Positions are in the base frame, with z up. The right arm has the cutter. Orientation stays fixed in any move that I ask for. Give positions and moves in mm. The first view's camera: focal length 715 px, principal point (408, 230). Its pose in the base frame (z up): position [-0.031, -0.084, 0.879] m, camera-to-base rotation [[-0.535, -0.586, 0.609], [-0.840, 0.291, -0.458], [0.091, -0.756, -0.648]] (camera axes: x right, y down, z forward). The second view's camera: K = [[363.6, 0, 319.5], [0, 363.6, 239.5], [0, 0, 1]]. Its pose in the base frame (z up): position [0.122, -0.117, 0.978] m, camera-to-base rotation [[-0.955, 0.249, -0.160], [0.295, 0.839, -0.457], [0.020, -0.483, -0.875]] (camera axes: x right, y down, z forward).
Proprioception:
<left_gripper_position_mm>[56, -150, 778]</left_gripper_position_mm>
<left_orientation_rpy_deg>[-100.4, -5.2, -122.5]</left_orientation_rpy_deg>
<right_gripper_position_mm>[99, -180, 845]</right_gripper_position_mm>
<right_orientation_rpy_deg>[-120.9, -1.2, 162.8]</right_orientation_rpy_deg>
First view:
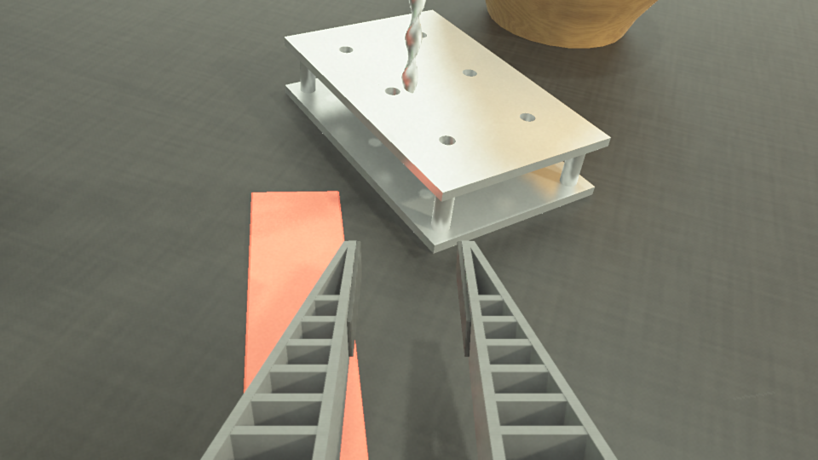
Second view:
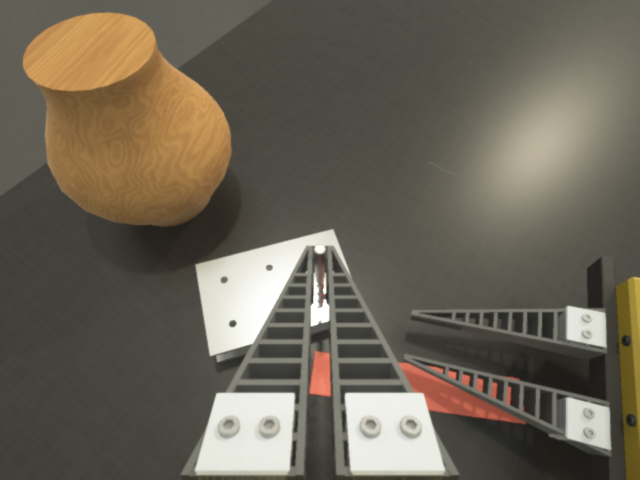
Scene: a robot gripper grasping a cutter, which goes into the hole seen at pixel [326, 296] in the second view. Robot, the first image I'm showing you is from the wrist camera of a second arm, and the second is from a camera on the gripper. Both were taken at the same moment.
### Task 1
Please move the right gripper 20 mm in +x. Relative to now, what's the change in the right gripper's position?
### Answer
[20, 0, 0]
